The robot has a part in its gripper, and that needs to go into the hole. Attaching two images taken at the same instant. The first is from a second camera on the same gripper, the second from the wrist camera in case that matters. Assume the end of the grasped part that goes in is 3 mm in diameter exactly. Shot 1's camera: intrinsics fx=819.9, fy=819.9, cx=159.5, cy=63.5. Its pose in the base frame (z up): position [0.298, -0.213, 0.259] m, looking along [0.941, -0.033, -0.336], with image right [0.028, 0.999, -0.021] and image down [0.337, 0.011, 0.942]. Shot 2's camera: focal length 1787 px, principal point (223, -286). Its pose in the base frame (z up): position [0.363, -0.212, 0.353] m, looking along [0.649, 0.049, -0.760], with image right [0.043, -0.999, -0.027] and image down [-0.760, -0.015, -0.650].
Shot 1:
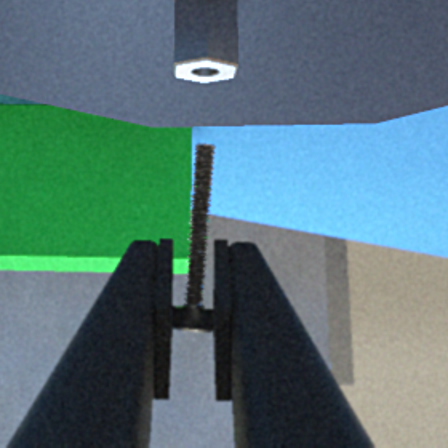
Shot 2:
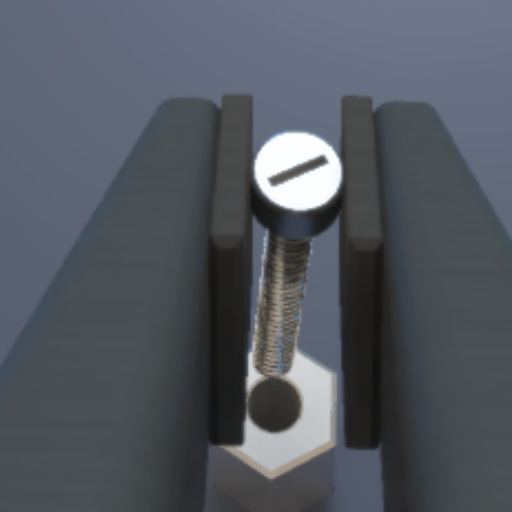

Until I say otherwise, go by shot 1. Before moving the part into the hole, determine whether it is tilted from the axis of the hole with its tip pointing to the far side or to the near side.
near side
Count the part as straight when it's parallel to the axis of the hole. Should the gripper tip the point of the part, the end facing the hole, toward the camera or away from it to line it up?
Away from it
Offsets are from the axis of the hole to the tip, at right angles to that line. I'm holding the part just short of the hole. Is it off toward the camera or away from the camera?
It's off toward the camera.
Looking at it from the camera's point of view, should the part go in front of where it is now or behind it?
behind
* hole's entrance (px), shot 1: (205, 72)
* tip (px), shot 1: (205, 145)
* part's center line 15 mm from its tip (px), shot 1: (197, 255)
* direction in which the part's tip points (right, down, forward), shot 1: [0.08, -0.96, 0.26]
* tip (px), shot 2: (272, 359)
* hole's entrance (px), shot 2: (274, 403)
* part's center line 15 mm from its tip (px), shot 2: (287, 251)
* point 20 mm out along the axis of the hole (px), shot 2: (272, 294)
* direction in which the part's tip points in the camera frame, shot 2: [-0.04, 0.71, 0.71]
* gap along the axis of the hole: 11.0 mm
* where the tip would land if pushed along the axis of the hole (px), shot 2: (273, 415)
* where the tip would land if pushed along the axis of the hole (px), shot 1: (205, 70)
